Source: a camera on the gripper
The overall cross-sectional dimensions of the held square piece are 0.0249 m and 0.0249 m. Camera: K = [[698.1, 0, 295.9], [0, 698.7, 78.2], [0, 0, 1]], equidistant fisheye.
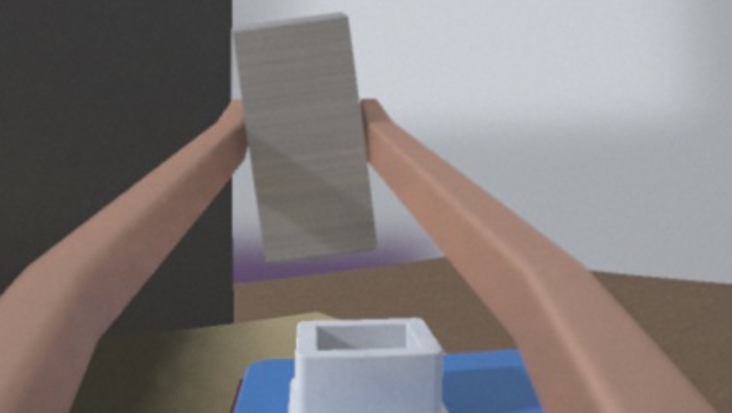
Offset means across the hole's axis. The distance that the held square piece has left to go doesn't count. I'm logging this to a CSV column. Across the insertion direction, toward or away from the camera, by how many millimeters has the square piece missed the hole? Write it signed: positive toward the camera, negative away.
14.4
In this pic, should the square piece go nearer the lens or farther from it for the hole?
Farther
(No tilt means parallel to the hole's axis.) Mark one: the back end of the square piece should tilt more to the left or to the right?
right
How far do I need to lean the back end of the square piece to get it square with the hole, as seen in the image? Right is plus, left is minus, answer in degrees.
7°
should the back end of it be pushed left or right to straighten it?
right
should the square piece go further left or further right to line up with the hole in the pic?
further right
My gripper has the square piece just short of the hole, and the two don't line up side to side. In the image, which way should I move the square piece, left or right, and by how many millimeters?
Right, 11.1 mm
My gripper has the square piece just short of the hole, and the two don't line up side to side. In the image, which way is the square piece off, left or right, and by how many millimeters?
Left, 11.1 mm
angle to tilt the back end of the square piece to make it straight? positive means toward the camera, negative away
-8°
